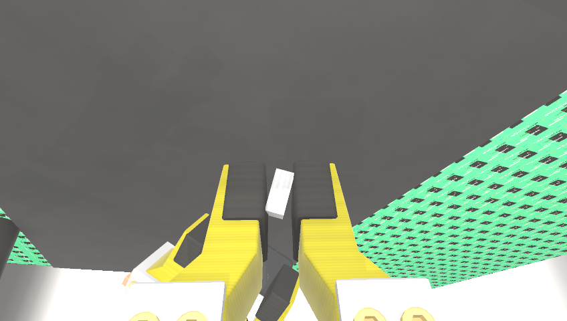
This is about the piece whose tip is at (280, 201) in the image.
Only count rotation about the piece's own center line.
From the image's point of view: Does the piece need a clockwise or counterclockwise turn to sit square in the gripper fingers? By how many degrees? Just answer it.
counterclockwise, 16 degrees

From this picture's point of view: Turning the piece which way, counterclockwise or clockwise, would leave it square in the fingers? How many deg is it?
counterclockwise, 16 degrees
